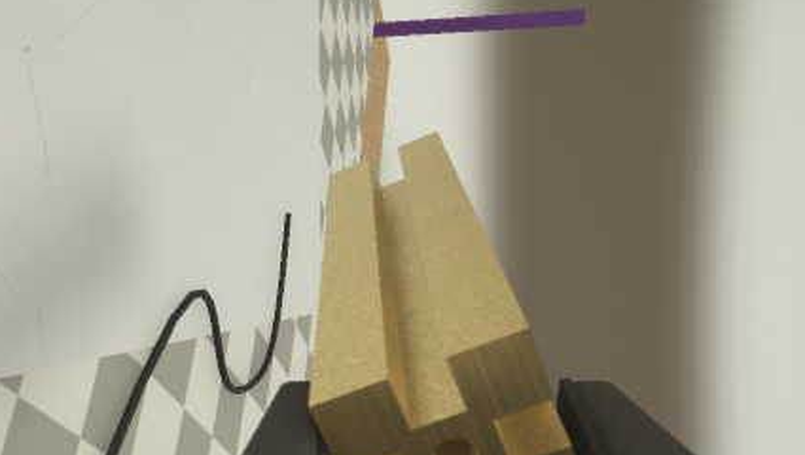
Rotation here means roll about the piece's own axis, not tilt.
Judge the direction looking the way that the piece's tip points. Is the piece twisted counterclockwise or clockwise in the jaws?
counterclockwise
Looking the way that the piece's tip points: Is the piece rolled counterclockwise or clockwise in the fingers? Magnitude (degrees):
23 degrees counterclockwise
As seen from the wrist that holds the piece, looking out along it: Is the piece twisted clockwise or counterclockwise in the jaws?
counterclockwise
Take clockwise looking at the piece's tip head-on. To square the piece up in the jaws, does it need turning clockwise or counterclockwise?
counterclockwise
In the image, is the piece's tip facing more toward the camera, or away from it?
away
